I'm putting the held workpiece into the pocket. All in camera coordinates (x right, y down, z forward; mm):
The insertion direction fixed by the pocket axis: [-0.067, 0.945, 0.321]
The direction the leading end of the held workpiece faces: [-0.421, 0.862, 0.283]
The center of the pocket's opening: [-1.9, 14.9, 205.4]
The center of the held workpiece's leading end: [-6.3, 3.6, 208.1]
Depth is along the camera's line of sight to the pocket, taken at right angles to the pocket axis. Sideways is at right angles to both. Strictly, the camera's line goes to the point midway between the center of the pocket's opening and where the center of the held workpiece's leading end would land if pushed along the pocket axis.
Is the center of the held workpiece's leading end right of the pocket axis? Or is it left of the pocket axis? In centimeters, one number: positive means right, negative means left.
-0.50
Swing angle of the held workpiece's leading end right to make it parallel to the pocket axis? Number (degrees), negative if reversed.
21
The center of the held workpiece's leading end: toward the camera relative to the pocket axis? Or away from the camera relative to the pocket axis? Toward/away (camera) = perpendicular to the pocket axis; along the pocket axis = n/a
away
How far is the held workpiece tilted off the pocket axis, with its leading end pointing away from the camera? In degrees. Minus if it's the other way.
-1
